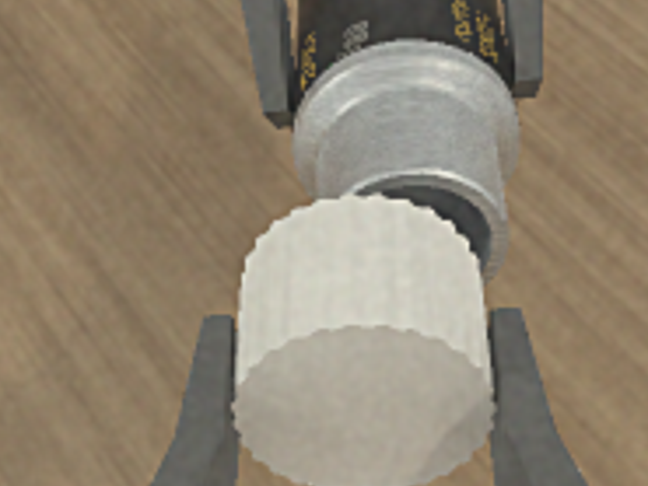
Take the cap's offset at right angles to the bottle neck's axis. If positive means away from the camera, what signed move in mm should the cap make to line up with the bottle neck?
-2 mm
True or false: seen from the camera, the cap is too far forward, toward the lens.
False
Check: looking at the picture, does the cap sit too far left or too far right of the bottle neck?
Too far left
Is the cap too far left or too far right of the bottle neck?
left
